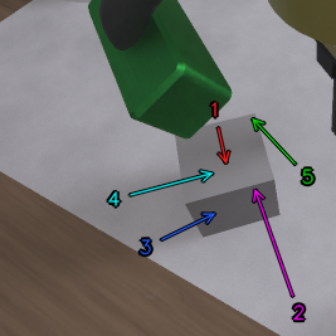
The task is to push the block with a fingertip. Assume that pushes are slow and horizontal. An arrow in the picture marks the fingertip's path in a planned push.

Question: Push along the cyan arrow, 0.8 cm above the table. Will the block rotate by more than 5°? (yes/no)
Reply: yes

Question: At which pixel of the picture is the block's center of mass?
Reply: (229, 175)

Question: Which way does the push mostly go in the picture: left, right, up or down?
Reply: right

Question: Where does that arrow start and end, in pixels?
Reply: From (130, 194) to (211, 173)
